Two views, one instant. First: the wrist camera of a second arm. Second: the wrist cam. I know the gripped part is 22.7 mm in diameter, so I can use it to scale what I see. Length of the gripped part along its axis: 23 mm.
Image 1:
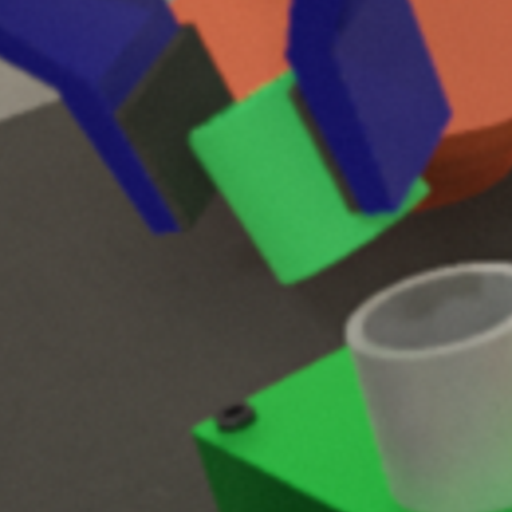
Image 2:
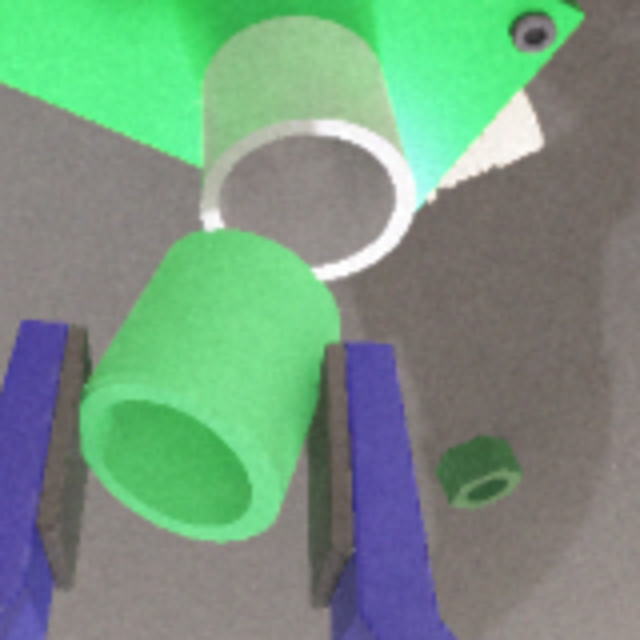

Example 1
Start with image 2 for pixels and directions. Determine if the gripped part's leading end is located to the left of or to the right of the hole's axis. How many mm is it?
left, 8.4 mm
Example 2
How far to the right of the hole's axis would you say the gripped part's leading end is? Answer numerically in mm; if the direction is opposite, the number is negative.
-8.4
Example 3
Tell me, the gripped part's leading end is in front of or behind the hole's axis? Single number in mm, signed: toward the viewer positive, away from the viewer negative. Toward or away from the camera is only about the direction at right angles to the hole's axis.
-3.1
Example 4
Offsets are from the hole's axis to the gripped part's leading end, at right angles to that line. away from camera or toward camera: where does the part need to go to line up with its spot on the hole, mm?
toward camera, 3.1 mm
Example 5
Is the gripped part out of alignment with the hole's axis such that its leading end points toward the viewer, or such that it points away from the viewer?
away
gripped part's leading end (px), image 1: [354, 235]
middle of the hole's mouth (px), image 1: [444, 309]
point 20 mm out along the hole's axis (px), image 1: [408, 173]
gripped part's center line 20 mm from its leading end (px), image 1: [271, 107]
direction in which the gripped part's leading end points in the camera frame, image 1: [0.54, 0.83, 0.16]
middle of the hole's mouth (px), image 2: [307, 204]
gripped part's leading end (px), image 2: [247, 306]
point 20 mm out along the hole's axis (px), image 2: [323, 328]
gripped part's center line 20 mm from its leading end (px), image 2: [181, 442]
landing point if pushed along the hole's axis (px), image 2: [243, 227]
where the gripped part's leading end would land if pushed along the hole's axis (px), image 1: [379, 324]
